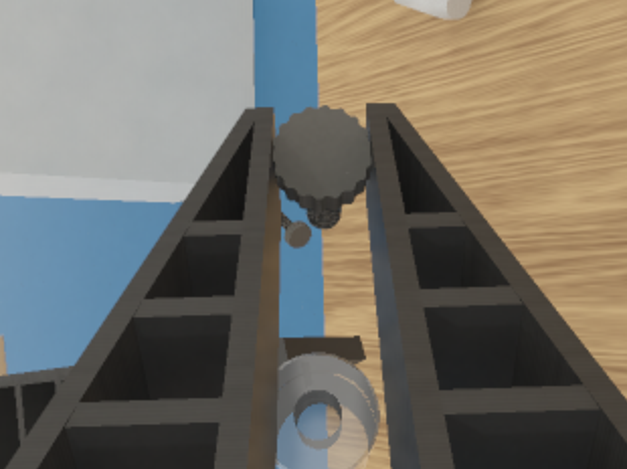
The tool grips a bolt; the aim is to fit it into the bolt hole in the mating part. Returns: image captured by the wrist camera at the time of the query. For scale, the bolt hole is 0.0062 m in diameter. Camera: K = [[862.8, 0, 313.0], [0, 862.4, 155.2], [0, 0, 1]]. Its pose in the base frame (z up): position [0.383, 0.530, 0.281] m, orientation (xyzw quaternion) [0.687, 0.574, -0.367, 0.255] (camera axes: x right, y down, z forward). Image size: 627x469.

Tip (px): (323,213)
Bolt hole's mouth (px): (317,414)
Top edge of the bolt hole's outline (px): (317,389)
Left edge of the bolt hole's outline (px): (293,414)
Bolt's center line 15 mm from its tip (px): (322,173)
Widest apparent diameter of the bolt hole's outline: 50 px
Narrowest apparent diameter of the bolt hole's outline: 48 px
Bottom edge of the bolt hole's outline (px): (317,439)
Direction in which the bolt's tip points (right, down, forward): [0.02, 0.40, 0.92]
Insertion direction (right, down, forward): [0.02, 0.41, 0.91]
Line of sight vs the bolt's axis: 20°
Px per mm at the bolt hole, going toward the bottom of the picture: 8.2
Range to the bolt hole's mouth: 11.4 cm

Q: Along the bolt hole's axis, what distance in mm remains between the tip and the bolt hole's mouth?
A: Hard to tell when looking along the axis: about 0 to 8 mm. A look from the side would settle it.
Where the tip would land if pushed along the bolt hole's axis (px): (323,214)

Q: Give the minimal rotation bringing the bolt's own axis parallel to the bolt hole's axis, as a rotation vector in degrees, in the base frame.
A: [0, -1, 1]

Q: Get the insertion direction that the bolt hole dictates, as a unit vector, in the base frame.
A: [0.21, -0.78, -0.59]

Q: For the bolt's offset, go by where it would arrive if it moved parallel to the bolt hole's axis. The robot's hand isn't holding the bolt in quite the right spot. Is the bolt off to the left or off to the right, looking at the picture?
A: It's off to the right.

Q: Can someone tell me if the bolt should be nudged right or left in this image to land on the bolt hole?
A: It should be nudged left.

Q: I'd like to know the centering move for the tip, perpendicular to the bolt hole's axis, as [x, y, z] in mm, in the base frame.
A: [26.3, 2.8, 5.7]

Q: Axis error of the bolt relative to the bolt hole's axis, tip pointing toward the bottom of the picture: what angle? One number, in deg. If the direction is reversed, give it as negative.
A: -1

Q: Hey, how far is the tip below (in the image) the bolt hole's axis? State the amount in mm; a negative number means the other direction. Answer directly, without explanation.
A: -27.1

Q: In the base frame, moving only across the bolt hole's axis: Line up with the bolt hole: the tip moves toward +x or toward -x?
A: +x
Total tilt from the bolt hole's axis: 1°
